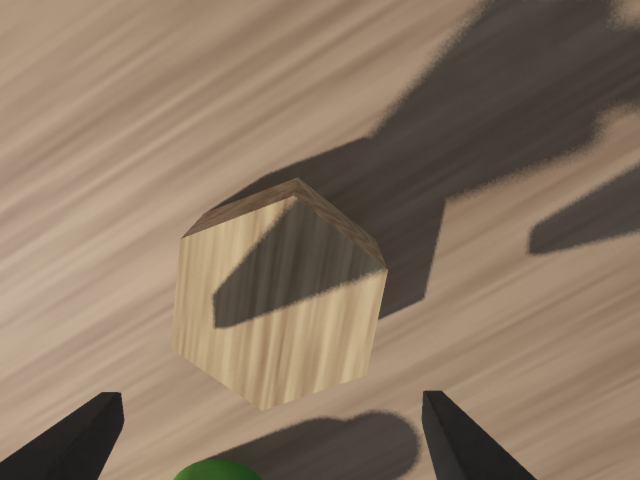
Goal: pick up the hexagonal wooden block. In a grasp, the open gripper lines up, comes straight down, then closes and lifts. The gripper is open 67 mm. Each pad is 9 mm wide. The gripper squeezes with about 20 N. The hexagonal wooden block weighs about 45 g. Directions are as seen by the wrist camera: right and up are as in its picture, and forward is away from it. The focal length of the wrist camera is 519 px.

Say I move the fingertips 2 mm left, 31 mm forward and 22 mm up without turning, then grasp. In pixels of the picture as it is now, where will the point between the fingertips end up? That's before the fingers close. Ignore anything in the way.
(276, 294)

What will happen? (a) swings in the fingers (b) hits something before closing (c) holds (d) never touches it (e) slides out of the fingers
c
